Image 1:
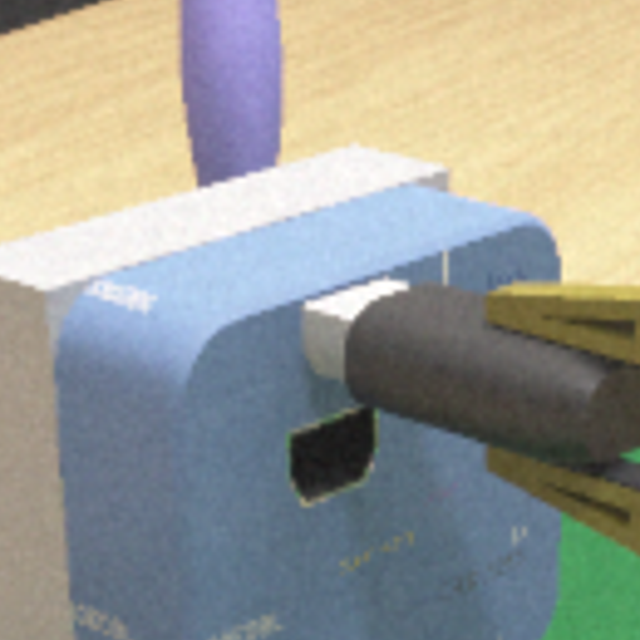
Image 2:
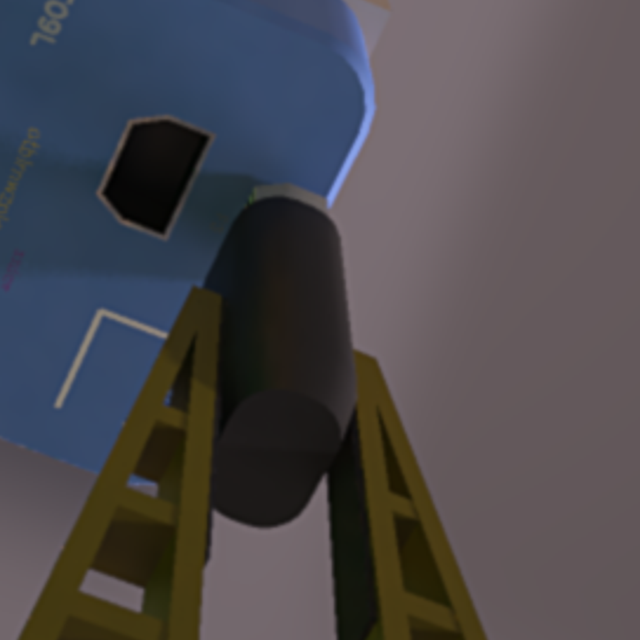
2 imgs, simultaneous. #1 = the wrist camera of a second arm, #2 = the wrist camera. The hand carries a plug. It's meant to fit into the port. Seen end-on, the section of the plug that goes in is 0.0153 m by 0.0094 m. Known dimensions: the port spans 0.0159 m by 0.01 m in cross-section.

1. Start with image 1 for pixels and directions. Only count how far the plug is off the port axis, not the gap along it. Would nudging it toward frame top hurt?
Yes
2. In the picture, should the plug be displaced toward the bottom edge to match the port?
Yes
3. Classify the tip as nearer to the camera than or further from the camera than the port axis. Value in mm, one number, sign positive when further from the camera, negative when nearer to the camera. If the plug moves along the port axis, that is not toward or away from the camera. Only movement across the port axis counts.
-7.1
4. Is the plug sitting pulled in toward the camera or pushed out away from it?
Pulled in toward the camera, 7.1 mm.
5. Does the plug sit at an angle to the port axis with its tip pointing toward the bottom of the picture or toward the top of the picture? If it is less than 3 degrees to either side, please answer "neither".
neither
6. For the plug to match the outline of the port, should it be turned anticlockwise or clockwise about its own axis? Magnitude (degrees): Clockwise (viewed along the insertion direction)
anticlockwise, 0.8 degrees
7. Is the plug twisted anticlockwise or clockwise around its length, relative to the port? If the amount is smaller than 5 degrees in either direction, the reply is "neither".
neither
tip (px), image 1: [343, 327]
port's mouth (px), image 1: [333, 455]
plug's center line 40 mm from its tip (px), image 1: [586, 398]
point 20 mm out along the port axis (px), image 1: [448, 493]
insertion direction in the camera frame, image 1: [-0.77, -0.28, 0.58]
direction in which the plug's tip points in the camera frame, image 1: [-0.77, -0.28, 0.58]
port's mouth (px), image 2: [152, 172]
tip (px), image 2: [270, 232]
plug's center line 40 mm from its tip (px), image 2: [270, 419]
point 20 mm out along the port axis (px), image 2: [136, 246]
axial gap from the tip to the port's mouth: 1.4 mm
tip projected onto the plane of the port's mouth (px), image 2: [270, 227]
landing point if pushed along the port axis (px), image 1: [335, 324]
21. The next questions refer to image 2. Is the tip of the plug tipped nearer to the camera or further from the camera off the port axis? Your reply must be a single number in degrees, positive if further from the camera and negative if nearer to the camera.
0.0
